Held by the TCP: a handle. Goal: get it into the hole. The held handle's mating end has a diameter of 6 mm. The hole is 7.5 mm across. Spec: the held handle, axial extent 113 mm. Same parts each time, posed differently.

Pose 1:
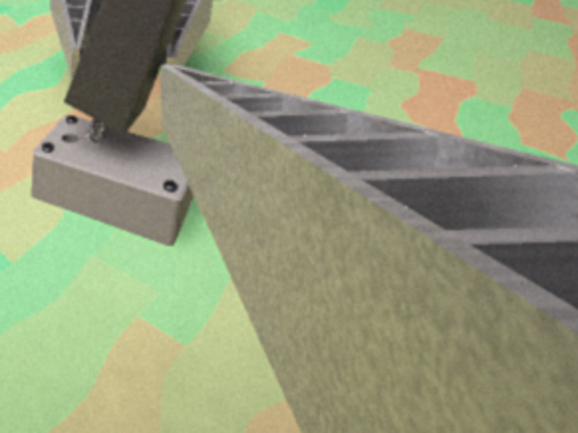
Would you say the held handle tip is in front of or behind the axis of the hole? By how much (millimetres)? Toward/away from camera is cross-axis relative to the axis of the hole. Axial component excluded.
1.9 mm in front

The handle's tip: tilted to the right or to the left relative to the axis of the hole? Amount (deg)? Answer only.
14° left

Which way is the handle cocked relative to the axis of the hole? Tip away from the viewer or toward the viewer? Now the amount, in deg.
2° away

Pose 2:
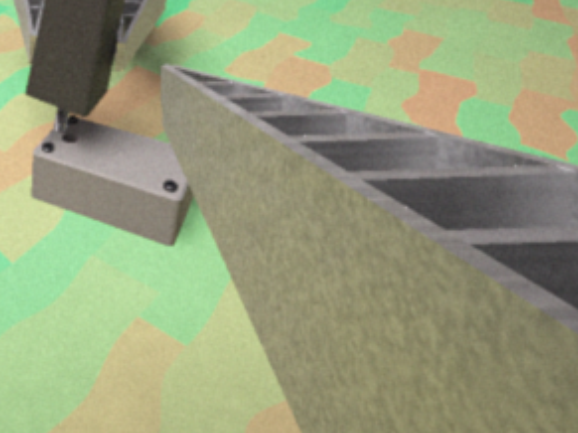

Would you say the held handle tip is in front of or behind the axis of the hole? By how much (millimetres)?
1.8 mm behind

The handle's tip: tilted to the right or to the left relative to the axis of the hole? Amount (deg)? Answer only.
7° left

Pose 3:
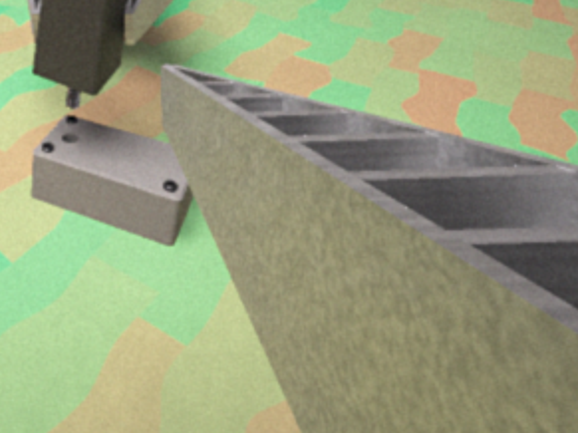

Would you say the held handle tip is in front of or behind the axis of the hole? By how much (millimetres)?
2.5 mm in front

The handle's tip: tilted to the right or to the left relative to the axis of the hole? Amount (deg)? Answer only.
3° left

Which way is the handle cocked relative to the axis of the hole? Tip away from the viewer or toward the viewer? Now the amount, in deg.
5° away

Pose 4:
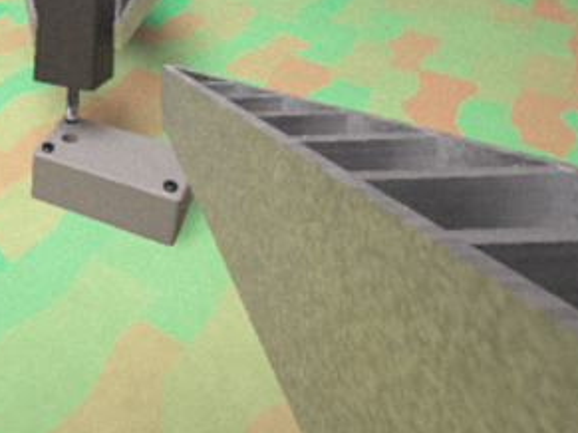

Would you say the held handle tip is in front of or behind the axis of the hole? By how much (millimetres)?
7.8 mm behind

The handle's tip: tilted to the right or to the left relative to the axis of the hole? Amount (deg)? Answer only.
1° right

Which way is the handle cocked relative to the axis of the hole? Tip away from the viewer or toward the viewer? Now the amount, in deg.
11° toward

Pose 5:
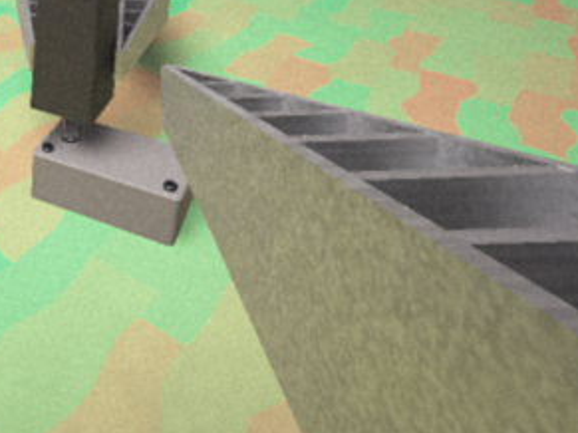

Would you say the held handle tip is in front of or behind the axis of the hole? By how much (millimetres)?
0.5 mm behind

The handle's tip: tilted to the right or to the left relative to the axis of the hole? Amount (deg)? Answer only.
0°

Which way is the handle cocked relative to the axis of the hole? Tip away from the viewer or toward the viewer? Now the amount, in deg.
0°
